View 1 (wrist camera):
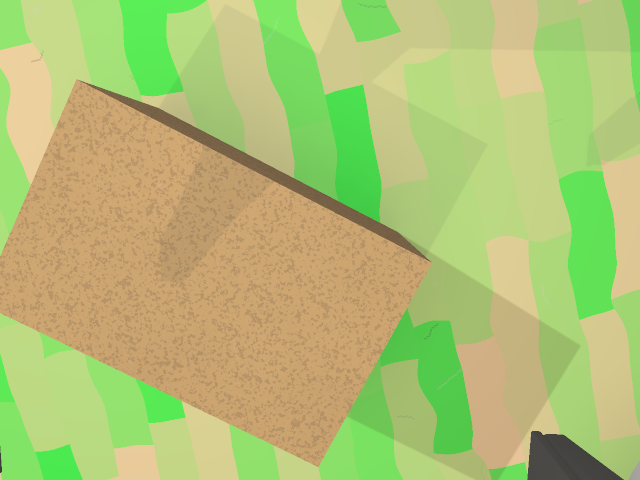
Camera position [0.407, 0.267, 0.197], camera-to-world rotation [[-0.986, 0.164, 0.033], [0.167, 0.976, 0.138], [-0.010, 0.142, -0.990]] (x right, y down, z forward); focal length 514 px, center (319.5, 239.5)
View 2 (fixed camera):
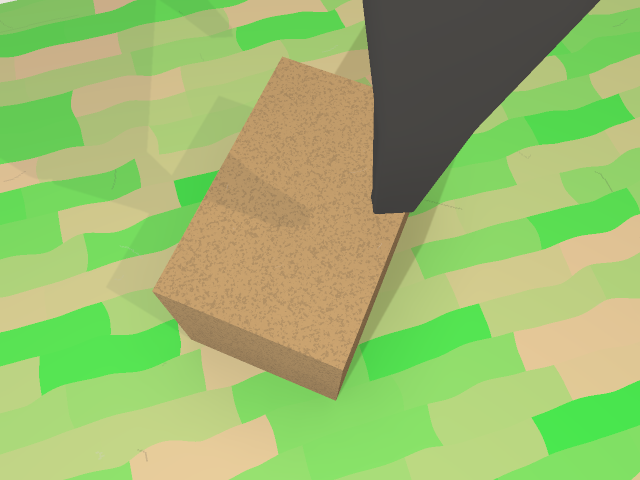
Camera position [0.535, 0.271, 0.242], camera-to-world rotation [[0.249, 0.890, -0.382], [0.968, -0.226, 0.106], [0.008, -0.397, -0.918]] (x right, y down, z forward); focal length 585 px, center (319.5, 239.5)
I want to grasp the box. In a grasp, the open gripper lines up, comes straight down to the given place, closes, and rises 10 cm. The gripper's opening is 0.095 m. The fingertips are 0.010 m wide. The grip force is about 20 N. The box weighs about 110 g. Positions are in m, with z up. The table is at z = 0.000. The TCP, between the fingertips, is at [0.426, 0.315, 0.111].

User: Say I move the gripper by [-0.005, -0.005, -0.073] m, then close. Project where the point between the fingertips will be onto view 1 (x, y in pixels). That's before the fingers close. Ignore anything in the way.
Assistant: [302, 308]

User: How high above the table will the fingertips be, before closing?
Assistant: 0.038 m

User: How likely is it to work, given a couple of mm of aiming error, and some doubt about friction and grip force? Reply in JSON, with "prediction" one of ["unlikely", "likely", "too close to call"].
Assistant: {"prediction": "unlikely"}

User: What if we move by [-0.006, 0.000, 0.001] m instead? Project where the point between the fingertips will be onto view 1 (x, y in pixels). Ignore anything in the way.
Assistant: [296, 449]

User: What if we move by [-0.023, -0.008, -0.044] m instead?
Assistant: [365, 317]

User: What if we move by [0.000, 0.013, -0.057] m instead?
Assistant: [295, 385]

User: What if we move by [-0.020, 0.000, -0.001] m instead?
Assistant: [373, 431]
